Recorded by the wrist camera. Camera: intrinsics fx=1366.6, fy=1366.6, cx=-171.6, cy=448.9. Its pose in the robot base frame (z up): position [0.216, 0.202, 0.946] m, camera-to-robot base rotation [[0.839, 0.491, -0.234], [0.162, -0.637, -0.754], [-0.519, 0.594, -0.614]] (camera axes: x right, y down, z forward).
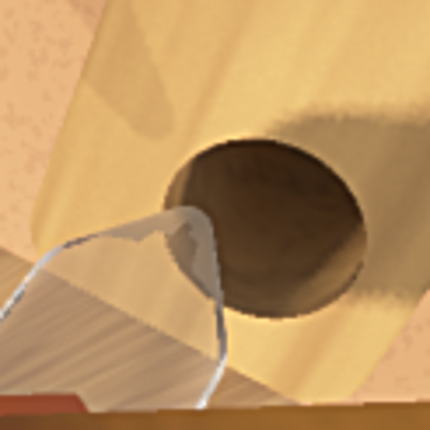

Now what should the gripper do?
Shift the gripped test tube 7 mm right. Then slide it straight in.
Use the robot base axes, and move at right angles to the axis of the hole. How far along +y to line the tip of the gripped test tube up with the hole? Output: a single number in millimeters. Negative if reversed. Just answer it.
-1
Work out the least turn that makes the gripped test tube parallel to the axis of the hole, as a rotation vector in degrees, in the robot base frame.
[-1, -1, 0]
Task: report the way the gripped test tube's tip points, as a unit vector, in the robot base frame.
[-0.02, 0.02, -1.00]
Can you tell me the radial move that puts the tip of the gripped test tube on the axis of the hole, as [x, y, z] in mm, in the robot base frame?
[7.1, -0.7, 0.0]
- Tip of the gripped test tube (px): (188, 227)
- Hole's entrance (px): (260, 232)
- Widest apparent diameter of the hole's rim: 209 px
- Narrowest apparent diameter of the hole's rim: 175 px
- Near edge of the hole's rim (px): (315, 156)
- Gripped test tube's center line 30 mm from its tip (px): (86, 382)
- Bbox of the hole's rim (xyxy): [162, 138, 366, 318]
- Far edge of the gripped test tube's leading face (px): (177, 244)
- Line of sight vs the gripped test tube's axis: 37°
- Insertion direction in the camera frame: [0.52, -0.59, 0.61]
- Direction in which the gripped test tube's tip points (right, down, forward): [0.50, -0.62, 0.60]
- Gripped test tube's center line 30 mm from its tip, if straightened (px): (82, 374)
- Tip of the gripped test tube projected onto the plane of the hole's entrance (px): (207, 200)
